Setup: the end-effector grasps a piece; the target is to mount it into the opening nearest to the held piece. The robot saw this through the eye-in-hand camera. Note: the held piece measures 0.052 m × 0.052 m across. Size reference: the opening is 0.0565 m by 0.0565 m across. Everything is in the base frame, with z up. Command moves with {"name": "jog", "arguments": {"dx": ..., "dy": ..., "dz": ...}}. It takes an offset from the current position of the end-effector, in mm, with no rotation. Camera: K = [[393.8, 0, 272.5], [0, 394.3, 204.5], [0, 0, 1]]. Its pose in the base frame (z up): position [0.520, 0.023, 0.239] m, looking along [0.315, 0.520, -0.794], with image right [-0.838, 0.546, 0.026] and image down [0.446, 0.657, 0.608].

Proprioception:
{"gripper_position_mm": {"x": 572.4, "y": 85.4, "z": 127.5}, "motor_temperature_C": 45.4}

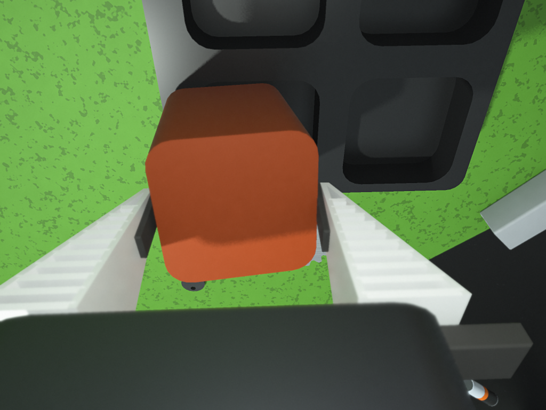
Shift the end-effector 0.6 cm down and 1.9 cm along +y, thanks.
{"name": "jog", "arguments": {"dx": 0.0, "dy": 19.0, "dz": -6.0}}
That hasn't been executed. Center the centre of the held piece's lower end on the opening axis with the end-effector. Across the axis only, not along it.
{"name": "jog", "arguments": {"dx": -11.3, "dy": 9.2, "dz": 0.0}}
